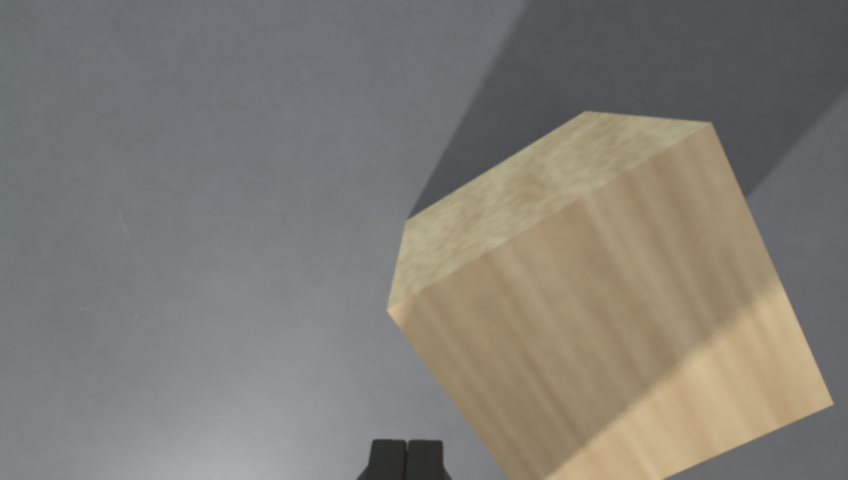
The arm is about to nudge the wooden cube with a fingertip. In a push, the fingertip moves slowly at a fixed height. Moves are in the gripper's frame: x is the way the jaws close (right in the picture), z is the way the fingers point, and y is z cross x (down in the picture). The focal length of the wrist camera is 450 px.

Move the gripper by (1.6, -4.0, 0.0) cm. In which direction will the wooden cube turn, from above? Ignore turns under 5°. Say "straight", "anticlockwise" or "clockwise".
clockwise
